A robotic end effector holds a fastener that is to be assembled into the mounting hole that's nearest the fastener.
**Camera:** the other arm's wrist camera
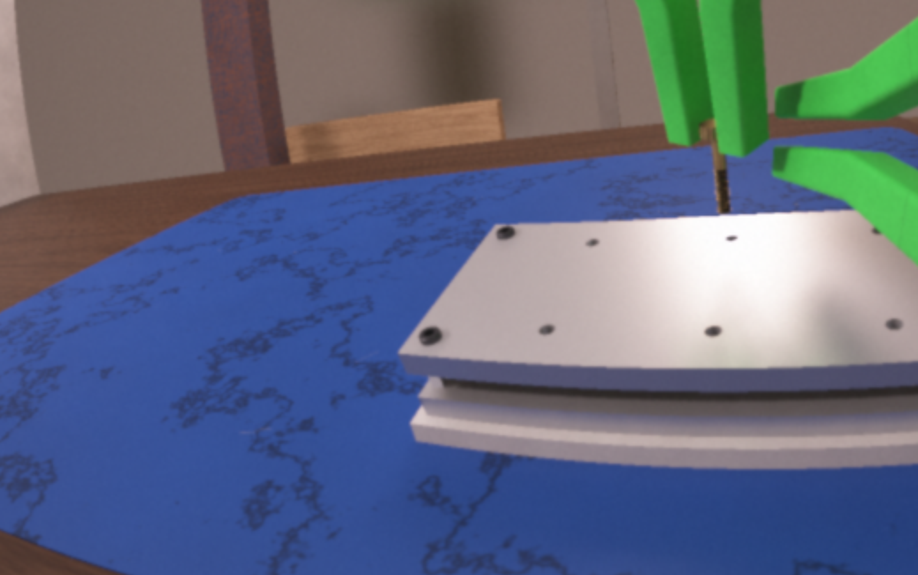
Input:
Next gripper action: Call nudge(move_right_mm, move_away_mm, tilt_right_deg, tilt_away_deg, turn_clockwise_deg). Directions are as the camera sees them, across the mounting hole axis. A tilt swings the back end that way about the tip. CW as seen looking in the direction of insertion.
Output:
nudge(0.8, 1.0, -2, -5, 0)
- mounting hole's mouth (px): (731, 238)
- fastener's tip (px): (724, 212)
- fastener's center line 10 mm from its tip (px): (720, 168)
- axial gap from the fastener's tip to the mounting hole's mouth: 7.4 mm
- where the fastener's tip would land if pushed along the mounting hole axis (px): (728, 241)
